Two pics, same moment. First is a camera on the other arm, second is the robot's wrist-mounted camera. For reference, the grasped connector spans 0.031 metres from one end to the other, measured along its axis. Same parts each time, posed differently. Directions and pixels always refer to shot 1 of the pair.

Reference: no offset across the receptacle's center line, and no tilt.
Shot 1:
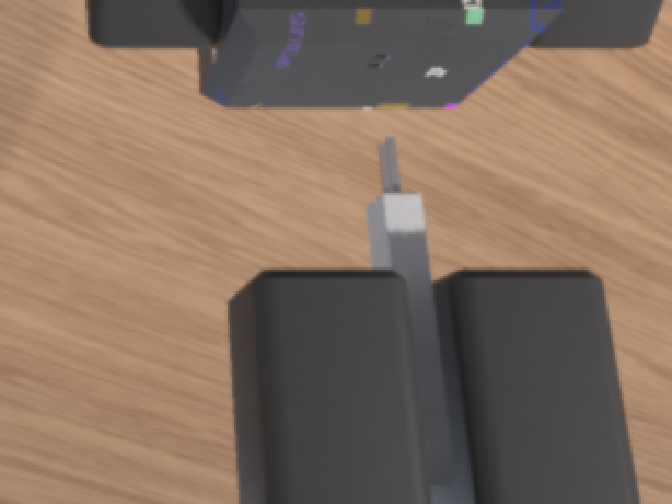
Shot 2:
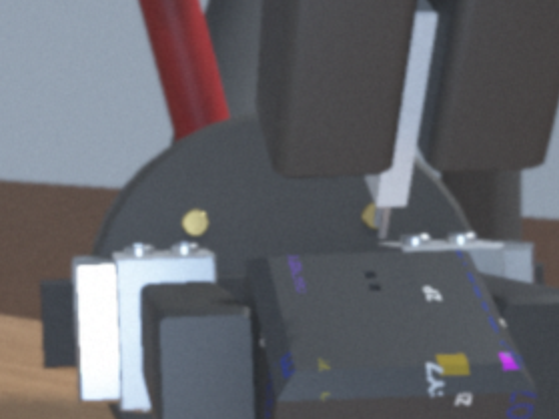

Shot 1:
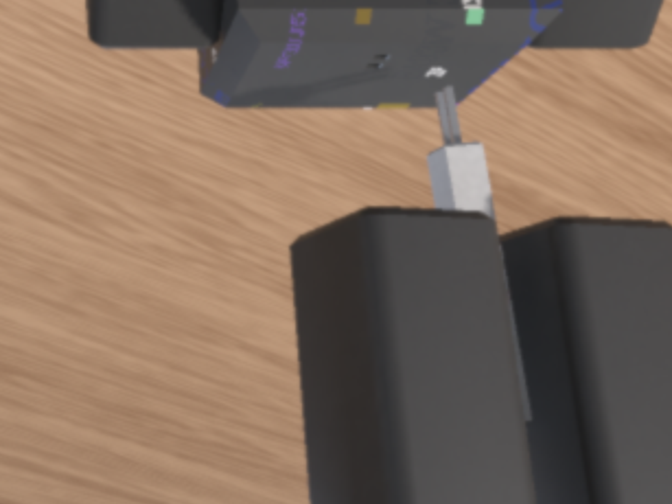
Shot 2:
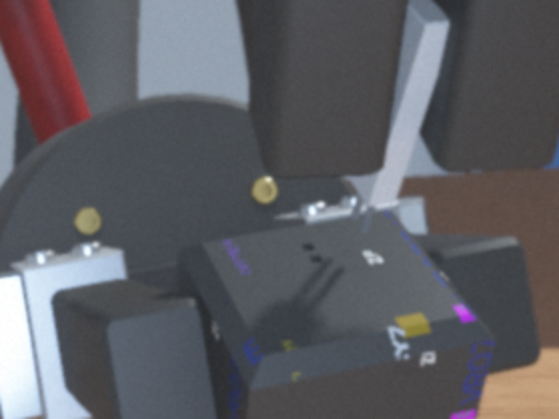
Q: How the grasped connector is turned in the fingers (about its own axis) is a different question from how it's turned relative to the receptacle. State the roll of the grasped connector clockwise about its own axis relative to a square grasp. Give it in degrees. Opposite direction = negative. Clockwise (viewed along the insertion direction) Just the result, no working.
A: -15

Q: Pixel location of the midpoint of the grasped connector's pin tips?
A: (443, 90)
